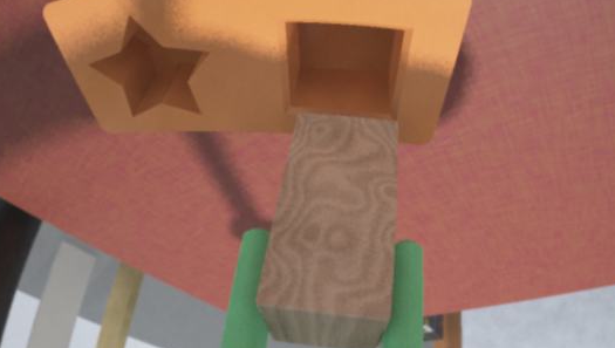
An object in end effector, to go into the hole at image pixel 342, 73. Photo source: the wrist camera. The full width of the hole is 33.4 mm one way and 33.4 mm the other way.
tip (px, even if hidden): [346, 148]
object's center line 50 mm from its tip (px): [329, 280]
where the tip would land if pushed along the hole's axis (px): [347, 137]
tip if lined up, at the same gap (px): [341, 84]

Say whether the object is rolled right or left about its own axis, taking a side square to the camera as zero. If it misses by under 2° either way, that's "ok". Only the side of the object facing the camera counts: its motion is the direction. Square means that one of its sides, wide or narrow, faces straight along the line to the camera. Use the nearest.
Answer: left

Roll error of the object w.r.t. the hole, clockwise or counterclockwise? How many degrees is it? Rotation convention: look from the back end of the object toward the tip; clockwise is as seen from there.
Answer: counterclockwise, 1°

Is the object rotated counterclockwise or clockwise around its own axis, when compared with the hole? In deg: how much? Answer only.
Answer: counterclockwise, 1°

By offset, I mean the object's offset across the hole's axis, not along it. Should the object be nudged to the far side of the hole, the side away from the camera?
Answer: No

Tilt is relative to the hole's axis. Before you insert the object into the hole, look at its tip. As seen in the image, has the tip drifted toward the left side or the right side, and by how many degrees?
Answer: The right side, 2 degrees

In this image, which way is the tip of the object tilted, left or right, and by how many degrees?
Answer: Right, 2 degrees

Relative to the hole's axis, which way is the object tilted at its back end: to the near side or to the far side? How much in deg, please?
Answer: 0°
